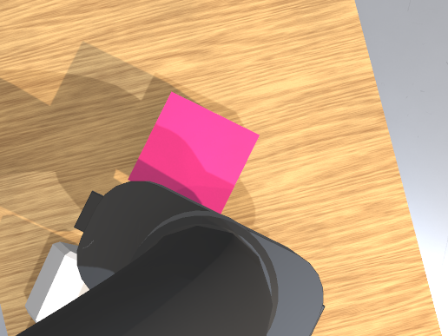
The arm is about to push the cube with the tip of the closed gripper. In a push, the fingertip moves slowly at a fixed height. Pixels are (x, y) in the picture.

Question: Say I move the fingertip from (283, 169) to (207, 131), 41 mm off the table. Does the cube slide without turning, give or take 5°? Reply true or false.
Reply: false

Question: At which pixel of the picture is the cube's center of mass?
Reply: (193, 158)
